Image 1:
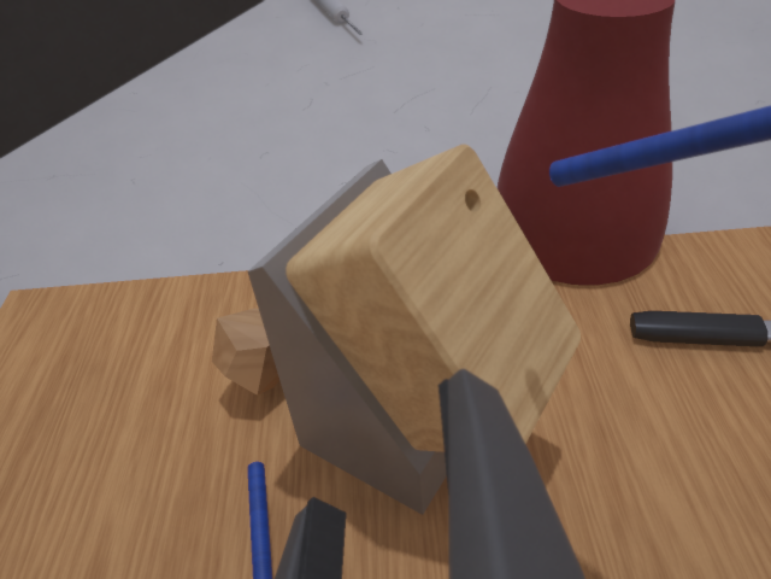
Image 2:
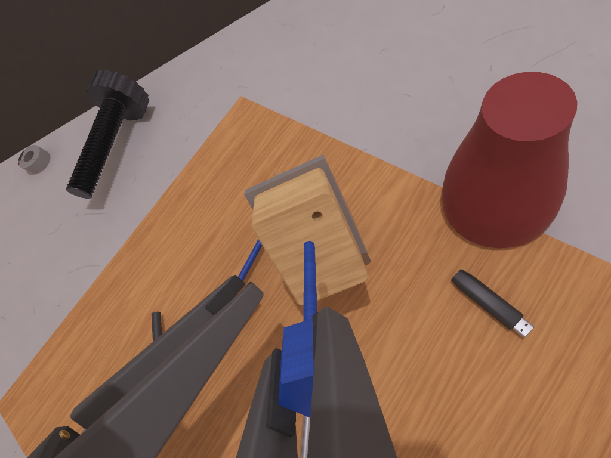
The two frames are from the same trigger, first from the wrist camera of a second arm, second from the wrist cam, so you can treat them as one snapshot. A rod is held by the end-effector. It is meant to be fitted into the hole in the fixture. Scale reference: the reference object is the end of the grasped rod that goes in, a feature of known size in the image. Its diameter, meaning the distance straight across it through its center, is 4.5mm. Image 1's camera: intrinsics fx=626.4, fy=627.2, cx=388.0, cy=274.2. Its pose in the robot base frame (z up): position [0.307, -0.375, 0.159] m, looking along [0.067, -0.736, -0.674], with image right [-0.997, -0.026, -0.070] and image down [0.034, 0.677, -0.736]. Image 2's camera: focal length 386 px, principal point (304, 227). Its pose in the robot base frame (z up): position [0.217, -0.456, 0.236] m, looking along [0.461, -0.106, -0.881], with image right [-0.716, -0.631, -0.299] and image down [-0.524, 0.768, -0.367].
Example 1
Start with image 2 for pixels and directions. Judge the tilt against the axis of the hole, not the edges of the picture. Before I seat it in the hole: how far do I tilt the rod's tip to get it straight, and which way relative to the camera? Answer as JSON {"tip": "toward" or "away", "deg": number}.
{"tip": "away", "deg": 3.4}
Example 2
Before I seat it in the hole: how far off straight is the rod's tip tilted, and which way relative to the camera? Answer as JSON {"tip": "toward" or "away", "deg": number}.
{"tip": "toward", "deg": 3.4}
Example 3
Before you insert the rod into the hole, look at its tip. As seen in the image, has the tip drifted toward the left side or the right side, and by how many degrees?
The right side, 4.4 degrees
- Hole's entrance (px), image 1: (472, 200)
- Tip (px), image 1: (556, 174)
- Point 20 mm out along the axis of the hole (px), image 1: (553, 174)
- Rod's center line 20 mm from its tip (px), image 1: (666, 147)
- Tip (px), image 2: (309, 244)
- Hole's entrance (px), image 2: (317, 216)
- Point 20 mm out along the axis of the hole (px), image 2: (321, 238)
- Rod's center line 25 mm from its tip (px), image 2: (309, 286)
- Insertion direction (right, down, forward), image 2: [-0.07, -0.48, 0.87]
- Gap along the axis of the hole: 23.9 mm
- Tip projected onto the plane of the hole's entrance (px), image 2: (305, 217)
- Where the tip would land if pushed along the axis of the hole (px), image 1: (456, 206)
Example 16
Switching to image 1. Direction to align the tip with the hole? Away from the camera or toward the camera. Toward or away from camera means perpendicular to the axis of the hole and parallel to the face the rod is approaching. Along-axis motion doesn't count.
Away
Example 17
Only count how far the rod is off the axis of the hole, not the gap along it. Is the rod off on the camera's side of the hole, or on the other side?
the camera's side
